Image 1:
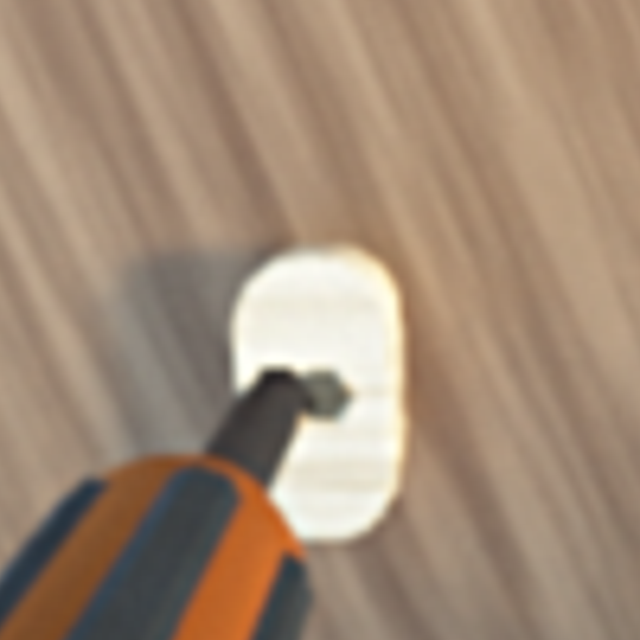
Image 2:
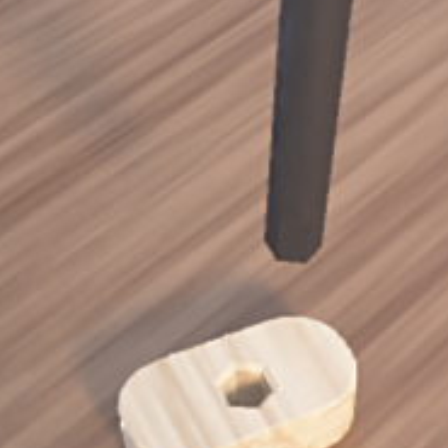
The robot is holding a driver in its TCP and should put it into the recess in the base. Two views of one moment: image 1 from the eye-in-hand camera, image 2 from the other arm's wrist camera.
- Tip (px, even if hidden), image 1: (279,394)
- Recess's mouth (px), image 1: (319,397)
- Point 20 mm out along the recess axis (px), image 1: (298,433)
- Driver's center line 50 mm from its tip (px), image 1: (226,492)
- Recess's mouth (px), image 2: (246,385)
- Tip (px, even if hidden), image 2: (292,246)
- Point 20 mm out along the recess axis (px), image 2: (243,314)
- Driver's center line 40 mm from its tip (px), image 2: (311,47)
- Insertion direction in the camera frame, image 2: [-0.02, 0.58, 0.81]
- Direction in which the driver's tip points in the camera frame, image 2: [-0.08, 0.55, 0.83]
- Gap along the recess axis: 32.6 mm
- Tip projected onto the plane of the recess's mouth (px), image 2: (291,368)
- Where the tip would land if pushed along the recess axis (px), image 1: (316,339)

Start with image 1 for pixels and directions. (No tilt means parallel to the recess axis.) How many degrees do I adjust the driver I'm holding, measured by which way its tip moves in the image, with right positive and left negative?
3°

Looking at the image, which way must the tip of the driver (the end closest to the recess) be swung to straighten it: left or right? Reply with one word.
right

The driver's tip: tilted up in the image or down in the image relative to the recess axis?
Down

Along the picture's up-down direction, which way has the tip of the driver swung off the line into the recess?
Downward

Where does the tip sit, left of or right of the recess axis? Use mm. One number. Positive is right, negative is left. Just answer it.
0.0

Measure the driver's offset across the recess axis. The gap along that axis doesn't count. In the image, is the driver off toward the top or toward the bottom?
Top

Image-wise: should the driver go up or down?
Down

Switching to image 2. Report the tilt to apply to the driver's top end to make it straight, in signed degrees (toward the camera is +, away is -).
-2°
